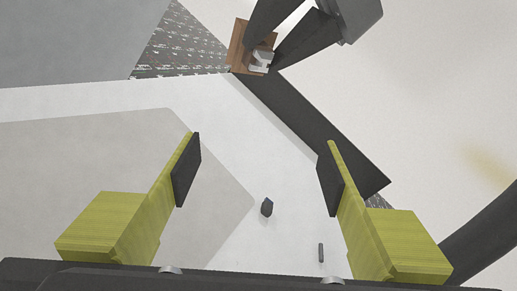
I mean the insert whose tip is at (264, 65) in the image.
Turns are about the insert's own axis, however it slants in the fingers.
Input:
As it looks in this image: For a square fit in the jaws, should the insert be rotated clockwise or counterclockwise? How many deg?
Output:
31° clockwise

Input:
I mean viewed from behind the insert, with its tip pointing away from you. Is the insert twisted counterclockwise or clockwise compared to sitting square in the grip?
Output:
Clockwise
